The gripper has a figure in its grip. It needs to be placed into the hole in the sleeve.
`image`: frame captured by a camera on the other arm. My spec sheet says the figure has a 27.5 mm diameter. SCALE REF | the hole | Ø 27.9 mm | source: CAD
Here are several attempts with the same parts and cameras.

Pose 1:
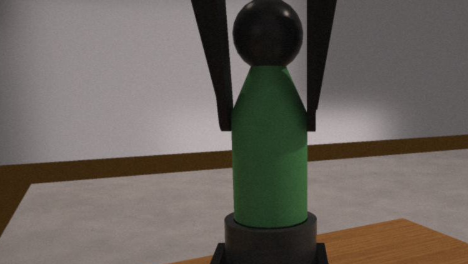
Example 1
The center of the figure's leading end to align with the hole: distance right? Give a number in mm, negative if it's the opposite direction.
-0.1
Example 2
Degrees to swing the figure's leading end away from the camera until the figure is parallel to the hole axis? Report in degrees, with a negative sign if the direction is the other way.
0
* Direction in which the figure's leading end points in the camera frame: [0.01, 0.98, 0.20]

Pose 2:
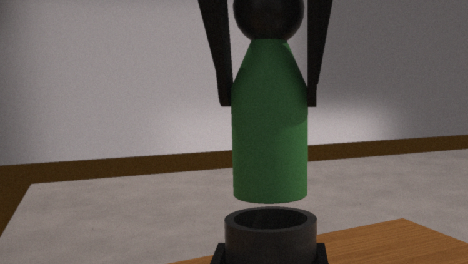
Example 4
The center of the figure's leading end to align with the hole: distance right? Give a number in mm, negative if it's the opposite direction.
0.0
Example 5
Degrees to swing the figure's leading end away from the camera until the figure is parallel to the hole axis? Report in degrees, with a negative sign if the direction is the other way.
0
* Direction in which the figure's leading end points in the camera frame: [0.00, 0.98, 0.20]

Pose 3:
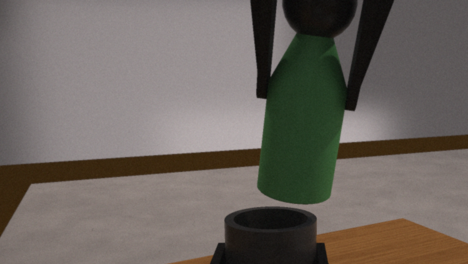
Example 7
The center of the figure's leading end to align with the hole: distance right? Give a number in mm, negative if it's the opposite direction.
-8.7
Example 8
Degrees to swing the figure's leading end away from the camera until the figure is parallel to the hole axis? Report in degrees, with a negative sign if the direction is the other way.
-7
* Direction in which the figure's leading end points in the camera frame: [-0.13, 0.94, 0.32]

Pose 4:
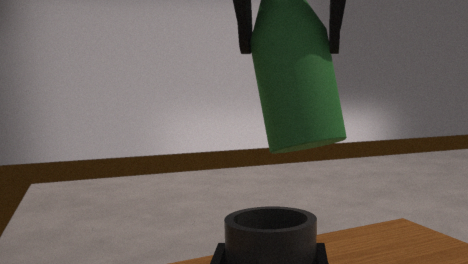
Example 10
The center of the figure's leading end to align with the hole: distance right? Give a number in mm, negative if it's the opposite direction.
-13.7
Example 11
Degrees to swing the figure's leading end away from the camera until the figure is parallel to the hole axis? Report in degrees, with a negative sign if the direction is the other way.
12
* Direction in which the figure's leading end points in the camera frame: [0.18, 0.98, -0.01]

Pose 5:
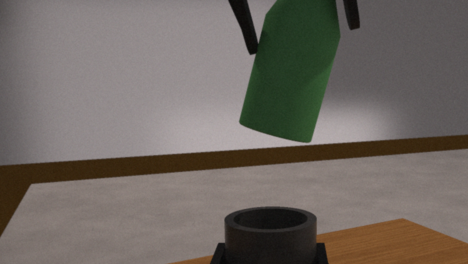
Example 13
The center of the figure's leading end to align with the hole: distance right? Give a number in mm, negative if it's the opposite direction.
-1.8
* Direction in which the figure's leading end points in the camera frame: [-0.26, 0.95, 0.18]

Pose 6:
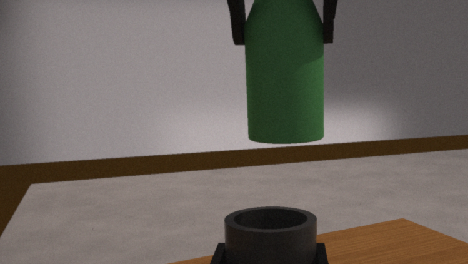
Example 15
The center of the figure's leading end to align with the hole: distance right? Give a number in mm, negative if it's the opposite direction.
-5.9
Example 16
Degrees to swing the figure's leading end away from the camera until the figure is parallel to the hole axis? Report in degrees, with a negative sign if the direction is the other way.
-2
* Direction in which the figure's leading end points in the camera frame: [0.02, 0.97, 0.24]
